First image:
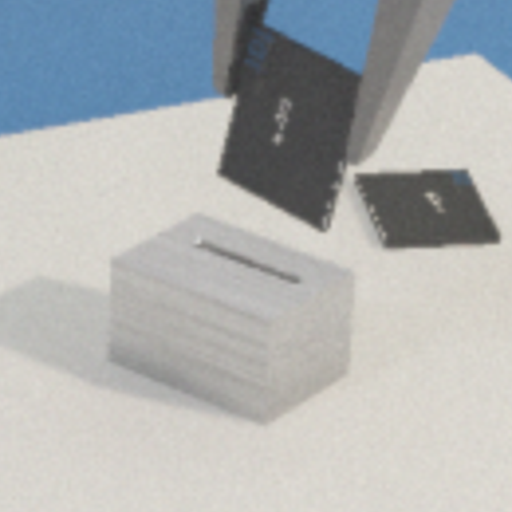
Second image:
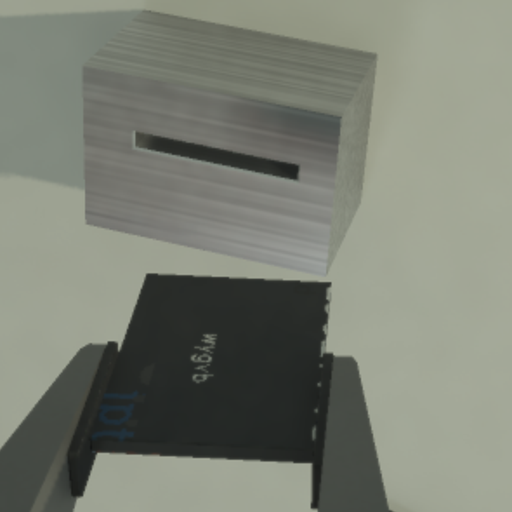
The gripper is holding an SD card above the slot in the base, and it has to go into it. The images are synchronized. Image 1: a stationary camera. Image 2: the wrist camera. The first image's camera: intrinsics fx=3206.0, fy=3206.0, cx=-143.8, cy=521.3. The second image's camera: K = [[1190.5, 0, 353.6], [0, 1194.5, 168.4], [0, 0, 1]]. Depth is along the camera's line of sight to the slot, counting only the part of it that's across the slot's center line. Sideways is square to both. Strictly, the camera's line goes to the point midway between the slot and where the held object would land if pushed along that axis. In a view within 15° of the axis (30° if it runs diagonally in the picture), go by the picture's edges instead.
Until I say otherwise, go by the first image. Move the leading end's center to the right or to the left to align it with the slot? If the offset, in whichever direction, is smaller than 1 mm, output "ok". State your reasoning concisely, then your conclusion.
Leading end at x=272, y=202, slot at x=247, y=261
Gap along the axis ≈ 18.2 mm
Pushed straight in, it lands at x=267, y=291
Its miss has a component of 21.4 px to the right
Scale that way ≈ 5.38 px/mm
Offset = 21.4 / 5.38 = 4.0 mm
=> left
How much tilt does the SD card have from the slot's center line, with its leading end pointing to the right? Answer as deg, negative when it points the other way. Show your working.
Leading end at x=272, y=202
30 mm back along its center line: x=309, y=61
If it were straight, that would be at x=280, y=50
The difference has a component of 29.8 px to the right
At about 5.69 px/mm, that's 29.8 / 5.69 = 5.2 mm
Its rear end leans asin(5.2 / 30) = 10° that way, so its leading end points to the left
=> -10
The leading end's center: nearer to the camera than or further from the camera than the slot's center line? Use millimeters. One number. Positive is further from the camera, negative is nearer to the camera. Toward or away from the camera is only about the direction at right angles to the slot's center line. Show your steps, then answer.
The first image: leading end at x=272, y=202, slot at x=247, y=261
The second image: leading end at x=239, y=283, slot at x=214, y=157
Let g be the gap along the axis, d the offset away from the first image's camera, and s the offset to the right in the first image
s ≈ 4.0 mm
In the first image it looks 10.9 mm out along the axis: 0.89 g + 0.46 d = 10.9
In the second image it looks 12.2 mm across the axis (right is positive): -0.91 d + 0.42 s = 12.2
Solving: g = 18.2 mm, d = -11.6 mm
=> -11.6
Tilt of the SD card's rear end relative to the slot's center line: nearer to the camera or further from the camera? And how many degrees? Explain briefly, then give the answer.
If it were straight, the SD card would be seen about 64° from end-on
It's seen about 59° from end-on
Its rear end leans 64 - 59 = 5° nearer to the camera, so its leading end points further from the camera
=> nearer, 5°
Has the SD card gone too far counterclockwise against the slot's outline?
Yes
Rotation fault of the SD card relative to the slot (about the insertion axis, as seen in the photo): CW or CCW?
CCW
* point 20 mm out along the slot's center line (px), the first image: x=252, y=165
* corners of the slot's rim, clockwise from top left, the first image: x=192, y=244, x=200, y=239, x=303, y=279, x=295, y=283
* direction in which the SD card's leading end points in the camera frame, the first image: [-0.14, 0.77, 0.62]
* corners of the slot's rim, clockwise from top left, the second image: x=134, y=132, x=298, y=166, x=296, y=181, x=134, y=147
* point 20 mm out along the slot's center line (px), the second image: x=162, y=229
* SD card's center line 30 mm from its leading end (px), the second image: x=204, y=439
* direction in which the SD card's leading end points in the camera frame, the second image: [0.04, -0.47, 0.88]
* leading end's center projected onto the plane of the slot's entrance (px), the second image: x=279, y=213
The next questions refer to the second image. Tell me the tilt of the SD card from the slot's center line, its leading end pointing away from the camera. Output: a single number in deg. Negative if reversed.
+6
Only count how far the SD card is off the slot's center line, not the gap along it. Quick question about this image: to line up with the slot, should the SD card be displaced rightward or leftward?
It should be displaced leftward.
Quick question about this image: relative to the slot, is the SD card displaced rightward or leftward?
It's displaced rightward.
